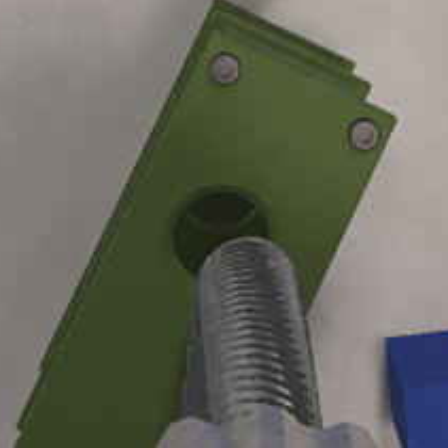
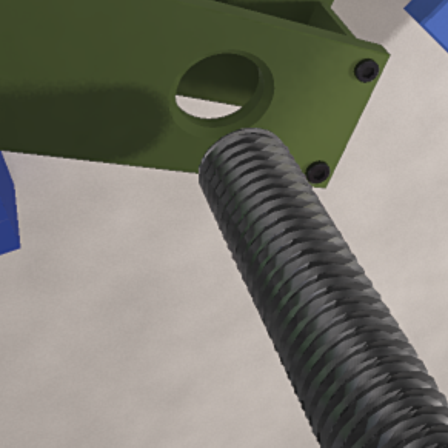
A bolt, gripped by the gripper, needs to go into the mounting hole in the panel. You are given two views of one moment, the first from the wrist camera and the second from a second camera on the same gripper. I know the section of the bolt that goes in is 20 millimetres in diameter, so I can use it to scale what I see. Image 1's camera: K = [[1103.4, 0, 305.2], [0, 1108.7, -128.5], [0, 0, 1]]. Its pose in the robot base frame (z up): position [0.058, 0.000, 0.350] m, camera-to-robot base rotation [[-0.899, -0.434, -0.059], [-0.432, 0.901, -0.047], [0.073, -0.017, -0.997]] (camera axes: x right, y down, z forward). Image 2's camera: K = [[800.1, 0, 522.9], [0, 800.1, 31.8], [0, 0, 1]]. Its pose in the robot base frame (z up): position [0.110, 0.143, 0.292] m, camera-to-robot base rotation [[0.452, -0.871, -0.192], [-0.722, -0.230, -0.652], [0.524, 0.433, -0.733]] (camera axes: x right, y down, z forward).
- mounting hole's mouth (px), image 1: (220, 244)
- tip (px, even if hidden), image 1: (248, 287)
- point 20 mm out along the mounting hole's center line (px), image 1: (220, 278)
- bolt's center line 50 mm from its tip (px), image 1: (251, 404)
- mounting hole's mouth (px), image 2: (223, 95)
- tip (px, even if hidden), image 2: (242, 163)
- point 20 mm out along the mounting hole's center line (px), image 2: (245, 139)
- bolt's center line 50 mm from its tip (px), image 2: (324, 313)
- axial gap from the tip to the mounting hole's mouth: 21.5 mm
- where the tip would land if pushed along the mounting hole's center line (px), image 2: (219, 114)
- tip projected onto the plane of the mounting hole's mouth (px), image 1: (246, 250)

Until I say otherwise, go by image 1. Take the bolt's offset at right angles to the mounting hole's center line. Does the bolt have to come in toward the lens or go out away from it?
in

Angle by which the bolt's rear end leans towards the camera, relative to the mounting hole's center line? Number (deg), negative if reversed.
1

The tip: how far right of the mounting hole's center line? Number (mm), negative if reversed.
5.2

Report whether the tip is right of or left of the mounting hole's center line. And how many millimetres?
right, 5.2 mm
